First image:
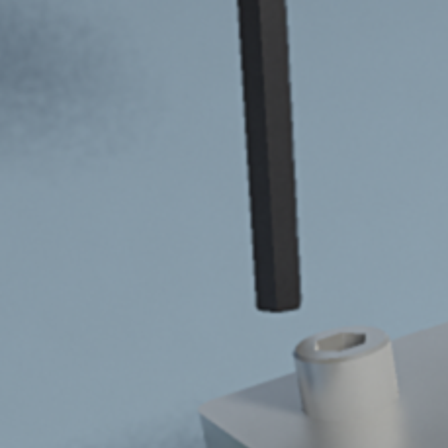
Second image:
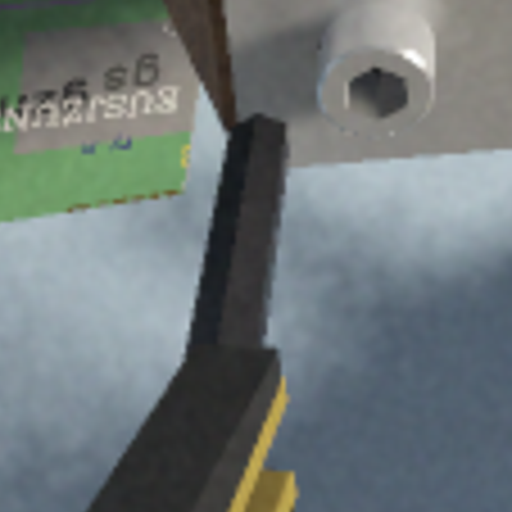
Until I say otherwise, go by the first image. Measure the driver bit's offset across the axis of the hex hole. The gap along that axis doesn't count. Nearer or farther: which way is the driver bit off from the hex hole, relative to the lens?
Farther
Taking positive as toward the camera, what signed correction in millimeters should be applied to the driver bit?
+8 mm
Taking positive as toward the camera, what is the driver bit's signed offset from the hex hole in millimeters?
-8 mm
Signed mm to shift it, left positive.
-6 mm
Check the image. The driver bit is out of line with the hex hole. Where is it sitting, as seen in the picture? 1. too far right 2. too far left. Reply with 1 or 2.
2
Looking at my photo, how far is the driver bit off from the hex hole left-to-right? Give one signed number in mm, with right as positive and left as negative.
-6 mm
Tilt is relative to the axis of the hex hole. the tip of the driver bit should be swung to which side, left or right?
right
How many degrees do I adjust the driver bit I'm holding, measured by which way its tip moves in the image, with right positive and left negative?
7°
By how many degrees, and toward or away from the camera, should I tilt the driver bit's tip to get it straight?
3 degrees, away from the camera.
